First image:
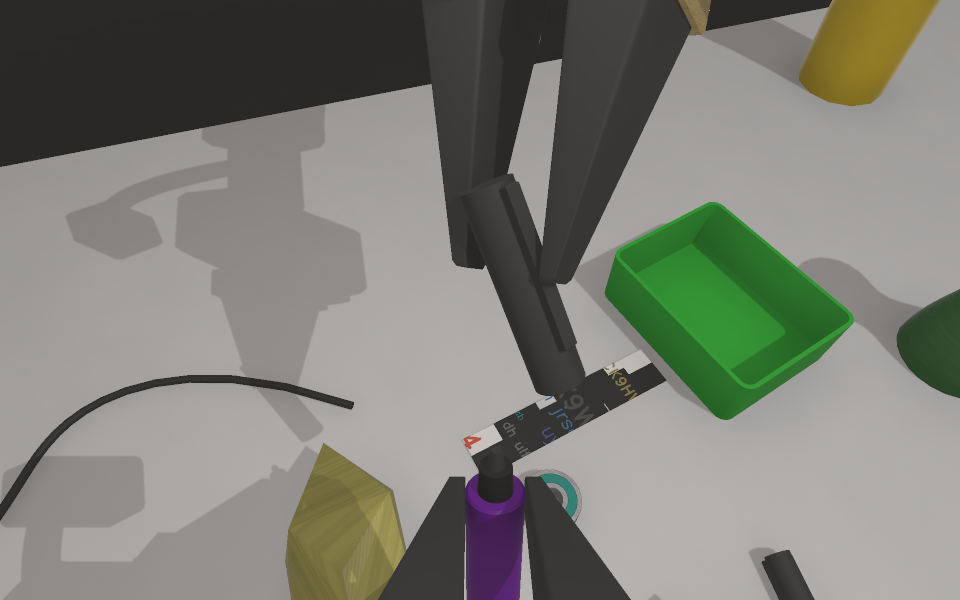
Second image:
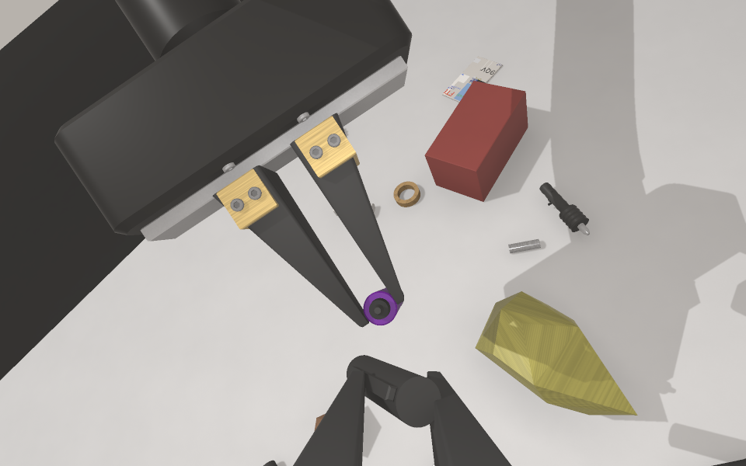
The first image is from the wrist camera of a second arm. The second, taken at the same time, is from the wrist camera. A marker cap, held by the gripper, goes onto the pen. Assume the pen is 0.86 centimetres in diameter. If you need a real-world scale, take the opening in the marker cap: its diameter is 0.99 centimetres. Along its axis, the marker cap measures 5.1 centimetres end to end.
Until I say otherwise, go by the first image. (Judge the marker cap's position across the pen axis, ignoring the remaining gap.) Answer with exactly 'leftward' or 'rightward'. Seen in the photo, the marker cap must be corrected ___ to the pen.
leftward

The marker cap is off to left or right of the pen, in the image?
Right

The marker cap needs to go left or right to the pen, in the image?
Left

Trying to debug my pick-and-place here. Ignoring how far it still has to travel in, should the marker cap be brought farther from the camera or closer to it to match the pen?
Closer

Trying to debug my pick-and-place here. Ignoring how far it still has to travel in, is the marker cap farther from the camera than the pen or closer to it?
Farther

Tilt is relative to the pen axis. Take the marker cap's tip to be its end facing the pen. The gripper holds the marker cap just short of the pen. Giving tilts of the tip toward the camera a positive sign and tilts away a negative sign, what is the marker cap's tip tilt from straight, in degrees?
+8°

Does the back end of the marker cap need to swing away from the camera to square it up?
No

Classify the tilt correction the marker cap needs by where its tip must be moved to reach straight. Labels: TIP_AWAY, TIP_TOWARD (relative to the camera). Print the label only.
TIP_AWAY

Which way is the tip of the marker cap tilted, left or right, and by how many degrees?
Right, 22 degrees

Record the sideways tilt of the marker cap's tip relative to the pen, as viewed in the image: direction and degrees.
Right, 22°

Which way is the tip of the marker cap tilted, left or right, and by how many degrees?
Right, 22 degrees
